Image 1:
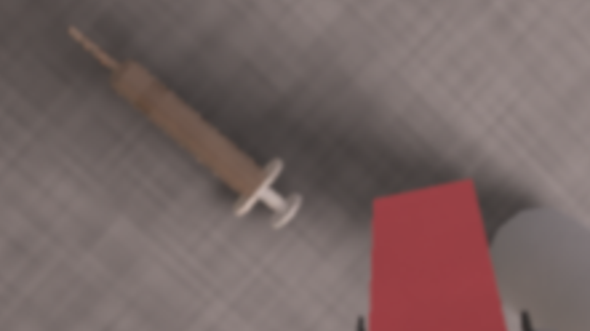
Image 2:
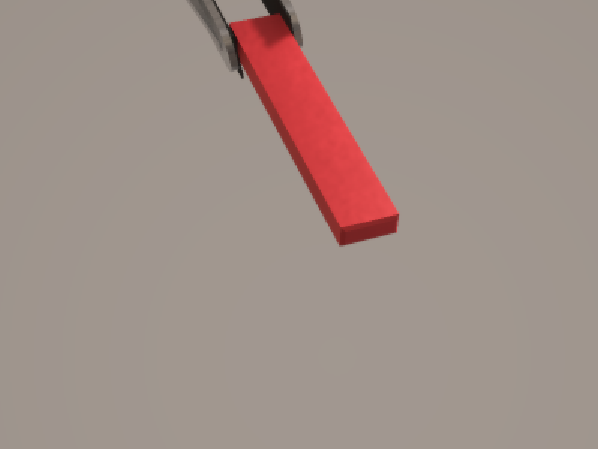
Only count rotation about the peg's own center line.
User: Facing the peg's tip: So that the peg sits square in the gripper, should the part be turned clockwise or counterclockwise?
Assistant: Counterclockwise
